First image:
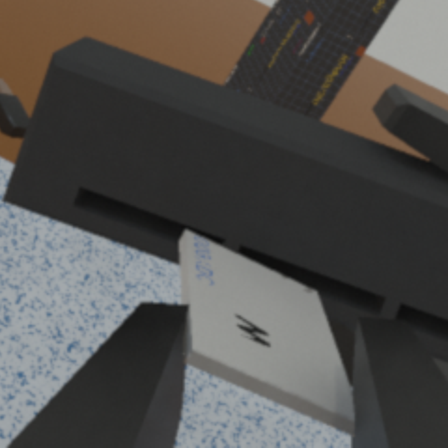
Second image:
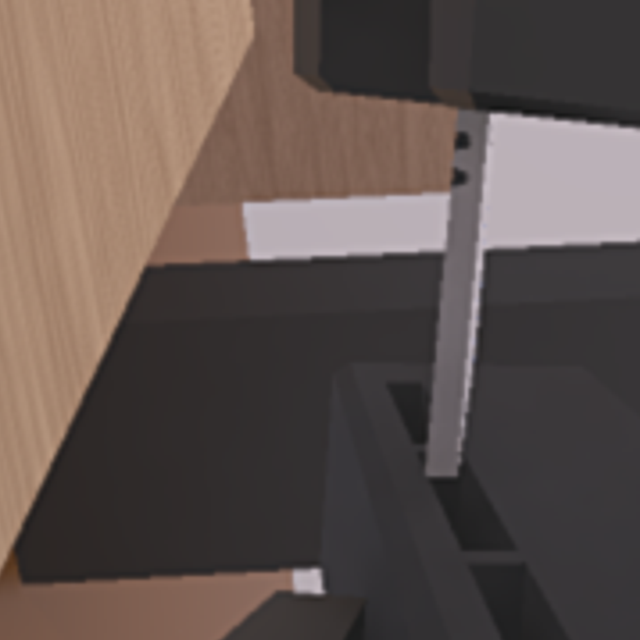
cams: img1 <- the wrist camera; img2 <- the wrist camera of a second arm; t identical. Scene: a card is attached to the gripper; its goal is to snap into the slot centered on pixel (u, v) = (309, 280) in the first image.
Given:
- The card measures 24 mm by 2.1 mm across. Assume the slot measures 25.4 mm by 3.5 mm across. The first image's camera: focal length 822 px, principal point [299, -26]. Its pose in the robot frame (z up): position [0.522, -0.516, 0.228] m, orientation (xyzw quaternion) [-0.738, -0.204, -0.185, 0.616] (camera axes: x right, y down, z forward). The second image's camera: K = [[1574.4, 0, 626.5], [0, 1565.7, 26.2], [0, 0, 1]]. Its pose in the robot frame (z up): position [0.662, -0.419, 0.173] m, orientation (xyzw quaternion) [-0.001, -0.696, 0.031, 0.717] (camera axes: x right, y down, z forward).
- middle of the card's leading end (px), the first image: [249, 266]
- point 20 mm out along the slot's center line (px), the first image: [308, 344]
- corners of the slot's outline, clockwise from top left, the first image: [240, 244], [386, 297], [379, 316], [233, 264]
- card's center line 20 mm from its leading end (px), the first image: [263, 338]
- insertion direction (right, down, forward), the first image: [0.02, -0.07, 1.00]
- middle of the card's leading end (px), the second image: [452, 409]
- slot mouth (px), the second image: [461, 495]
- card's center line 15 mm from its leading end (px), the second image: [469, 215]
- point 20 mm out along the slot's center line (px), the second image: [480, 202]
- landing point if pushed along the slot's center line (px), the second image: [448, 459]
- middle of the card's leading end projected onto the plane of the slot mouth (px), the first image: [251, 256]

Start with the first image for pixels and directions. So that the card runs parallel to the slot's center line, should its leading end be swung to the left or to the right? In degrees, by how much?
11 degrees right

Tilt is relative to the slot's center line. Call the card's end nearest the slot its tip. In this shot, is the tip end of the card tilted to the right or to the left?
It's tilted to the left.

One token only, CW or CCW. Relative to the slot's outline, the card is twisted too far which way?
CW

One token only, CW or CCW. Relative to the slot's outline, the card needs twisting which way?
CCW

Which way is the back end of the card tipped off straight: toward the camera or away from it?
The back end is tipped away from the camera.

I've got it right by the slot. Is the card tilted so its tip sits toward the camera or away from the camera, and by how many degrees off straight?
Tip toward the camera, 3°

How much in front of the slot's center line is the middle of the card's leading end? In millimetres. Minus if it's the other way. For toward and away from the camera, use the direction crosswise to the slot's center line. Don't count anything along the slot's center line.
3

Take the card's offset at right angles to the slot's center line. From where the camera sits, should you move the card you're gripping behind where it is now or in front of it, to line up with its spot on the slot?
Behind

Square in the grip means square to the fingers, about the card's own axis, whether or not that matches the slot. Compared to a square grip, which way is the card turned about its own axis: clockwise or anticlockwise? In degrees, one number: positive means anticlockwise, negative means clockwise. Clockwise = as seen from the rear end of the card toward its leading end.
-26

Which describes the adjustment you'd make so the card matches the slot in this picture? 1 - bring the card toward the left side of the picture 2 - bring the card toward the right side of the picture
2

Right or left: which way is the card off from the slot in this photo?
It's off to the left.

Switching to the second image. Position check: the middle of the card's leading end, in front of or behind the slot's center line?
behind

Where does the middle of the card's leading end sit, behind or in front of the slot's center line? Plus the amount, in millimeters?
10 mm behind

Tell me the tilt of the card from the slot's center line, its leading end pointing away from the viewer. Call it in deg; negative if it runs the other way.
11

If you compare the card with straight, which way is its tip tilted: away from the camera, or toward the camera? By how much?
Away from the camera, 11 degrees
